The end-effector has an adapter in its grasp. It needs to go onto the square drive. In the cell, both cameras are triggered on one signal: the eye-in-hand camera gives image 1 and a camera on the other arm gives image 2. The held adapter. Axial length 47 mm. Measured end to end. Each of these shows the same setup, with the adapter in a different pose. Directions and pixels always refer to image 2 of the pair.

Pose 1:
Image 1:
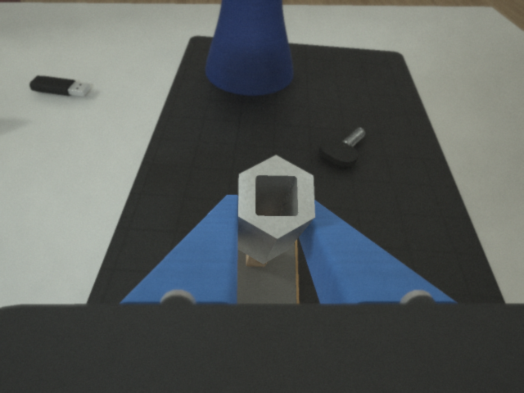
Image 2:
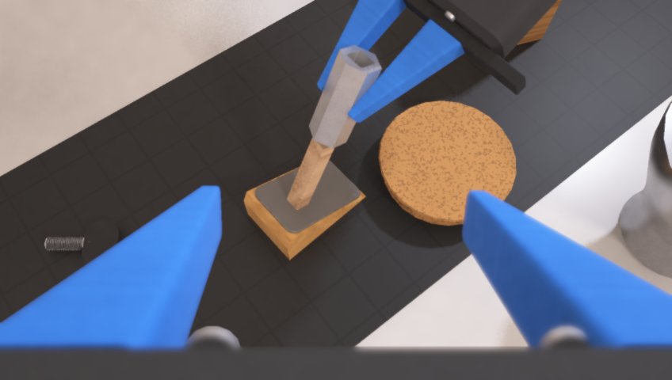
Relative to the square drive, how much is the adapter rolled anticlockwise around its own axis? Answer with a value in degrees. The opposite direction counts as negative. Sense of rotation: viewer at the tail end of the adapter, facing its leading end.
0
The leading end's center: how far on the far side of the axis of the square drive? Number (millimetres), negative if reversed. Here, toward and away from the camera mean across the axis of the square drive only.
-0.1
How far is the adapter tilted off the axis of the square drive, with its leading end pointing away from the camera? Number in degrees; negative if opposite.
0

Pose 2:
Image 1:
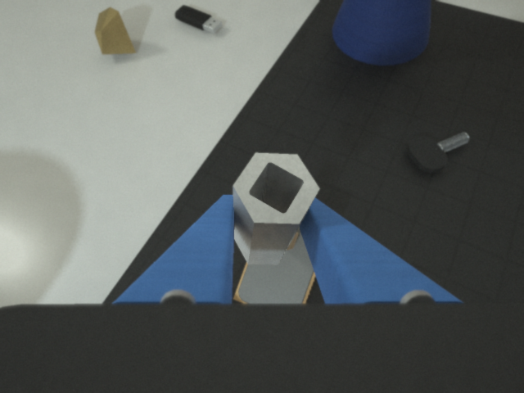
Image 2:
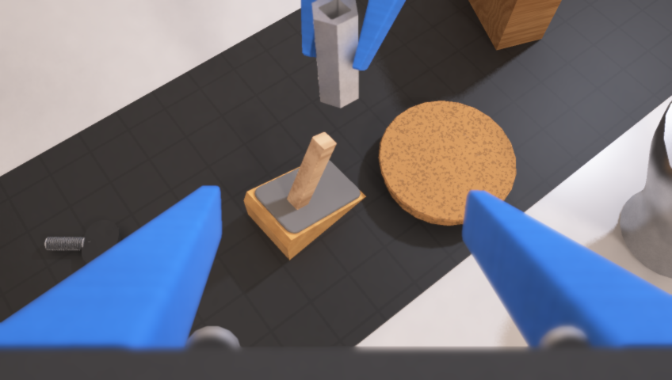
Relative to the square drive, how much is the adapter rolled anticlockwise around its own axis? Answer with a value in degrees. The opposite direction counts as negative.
-9
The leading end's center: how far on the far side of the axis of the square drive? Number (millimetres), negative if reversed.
0.1
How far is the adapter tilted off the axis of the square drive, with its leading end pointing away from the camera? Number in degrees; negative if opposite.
14

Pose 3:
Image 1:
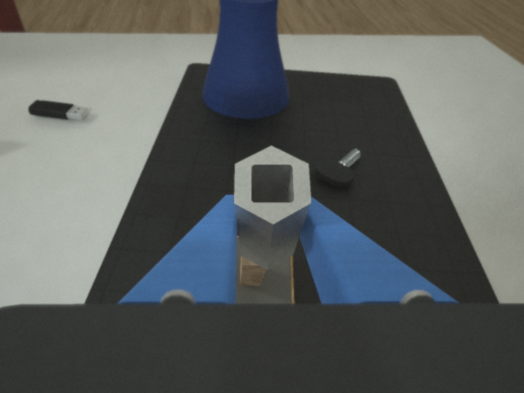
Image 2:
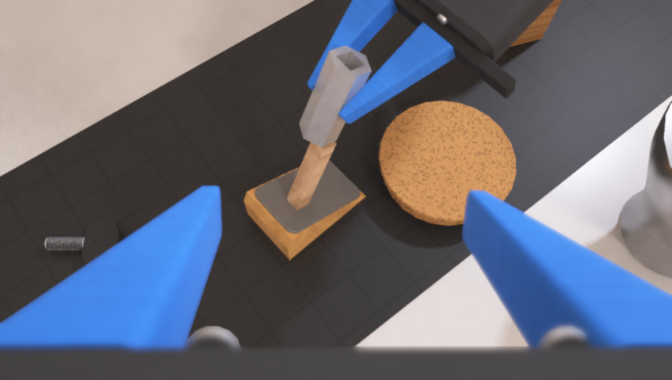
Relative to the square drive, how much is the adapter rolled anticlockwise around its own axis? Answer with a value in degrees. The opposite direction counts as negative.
0
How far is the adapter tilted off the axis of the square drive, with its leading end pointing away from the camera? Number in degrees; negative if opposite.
3

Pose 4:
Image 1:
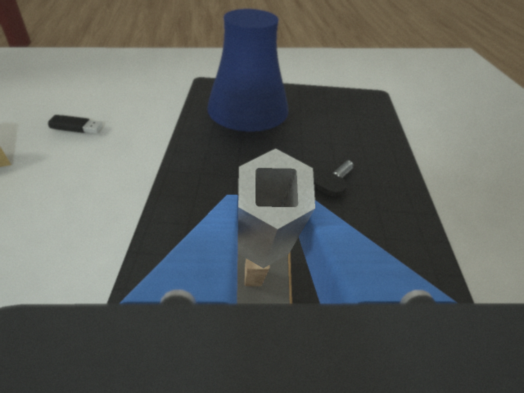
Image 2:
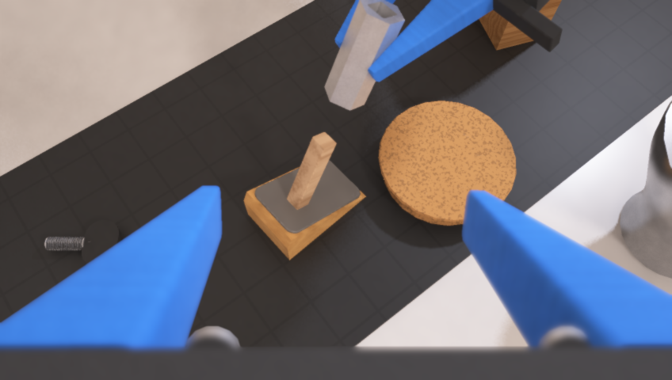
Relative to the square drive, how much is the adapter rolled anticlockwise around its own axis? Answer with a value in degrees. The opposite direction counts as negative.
0
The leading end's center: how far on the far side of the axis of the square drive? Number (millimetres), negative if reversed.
0.0
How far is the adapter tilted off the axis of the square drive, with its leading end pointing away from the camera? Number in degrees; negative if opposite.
0

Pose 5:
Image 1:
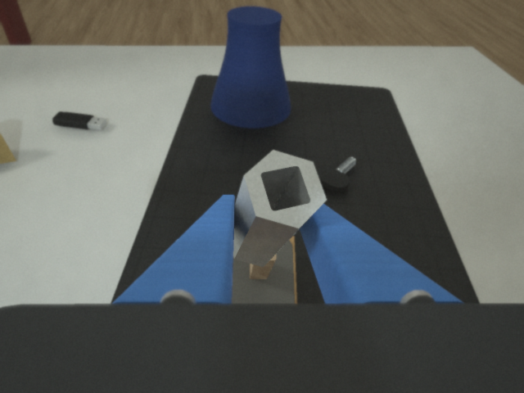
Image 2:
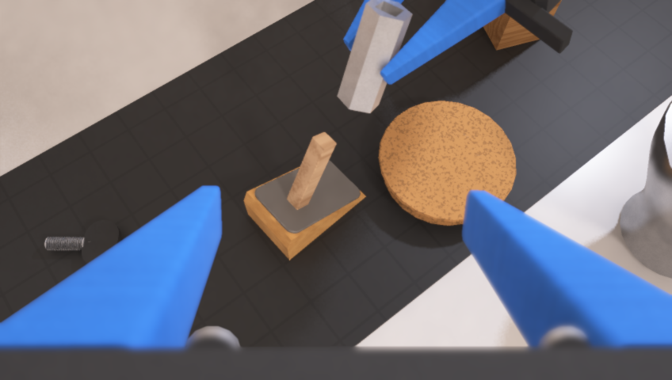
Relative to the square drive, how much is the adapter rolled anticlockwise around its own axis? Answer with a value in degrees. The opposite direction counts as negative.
16
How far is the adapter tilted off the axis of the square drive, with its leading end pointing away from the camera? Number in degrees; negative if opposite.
-3

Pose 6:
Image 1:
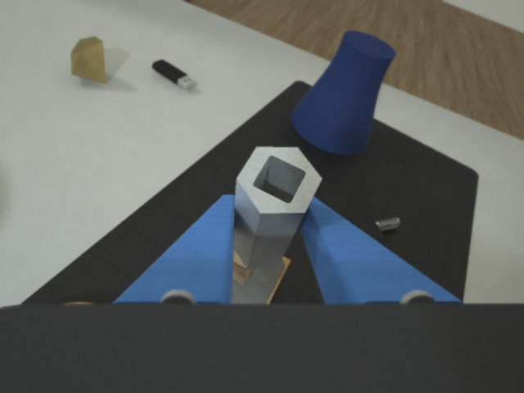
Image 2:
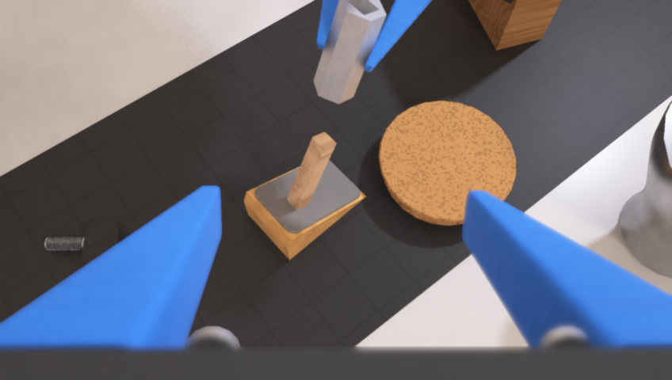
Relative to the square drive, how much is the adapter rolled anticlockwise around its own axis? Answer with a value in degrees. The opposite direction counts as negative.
1
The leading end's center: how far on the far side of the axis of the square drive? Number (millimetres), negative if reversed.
3.5
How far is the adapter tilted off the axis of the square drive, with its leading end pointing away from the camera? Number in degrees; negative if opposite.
5
